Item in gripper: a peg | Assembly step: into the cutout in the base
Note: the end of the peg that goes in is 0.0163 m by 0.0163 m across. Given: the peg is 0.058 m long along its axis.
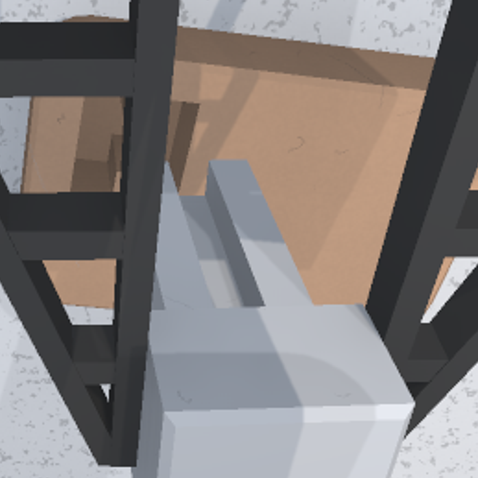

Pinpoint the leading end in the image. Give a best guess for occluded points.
[183, 213]
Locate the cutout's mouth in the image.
[132, 151]
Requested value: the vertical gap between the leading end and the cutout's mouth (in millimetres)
22 mm
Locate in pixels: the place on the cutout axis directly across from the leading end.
[143, 221]
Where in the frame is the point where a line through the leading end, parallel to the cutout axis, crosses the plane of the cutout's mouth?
[167, 144]
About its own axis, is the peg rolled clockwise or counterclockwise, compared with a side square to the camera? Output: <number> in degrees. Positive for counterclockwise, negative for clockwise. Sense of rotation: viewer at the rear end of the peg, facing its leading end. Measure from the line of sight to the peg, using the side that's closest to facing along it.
-20
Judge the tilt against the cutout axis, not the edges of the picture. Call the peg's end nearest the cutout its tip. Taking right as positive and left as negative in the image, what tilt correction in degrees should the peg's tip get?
2°
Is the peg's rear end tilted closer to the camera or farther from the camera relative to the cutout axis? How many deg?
closer, 1°
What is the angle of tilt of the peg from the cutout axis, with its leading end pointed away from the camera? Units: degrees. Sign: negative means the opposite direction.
1
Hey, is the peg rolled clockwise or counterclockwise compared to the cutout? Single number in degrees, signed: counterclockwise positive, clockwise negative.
7
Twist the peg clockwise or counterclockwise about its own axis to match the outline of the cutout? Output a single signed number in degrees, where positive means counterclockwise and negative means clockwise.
-7
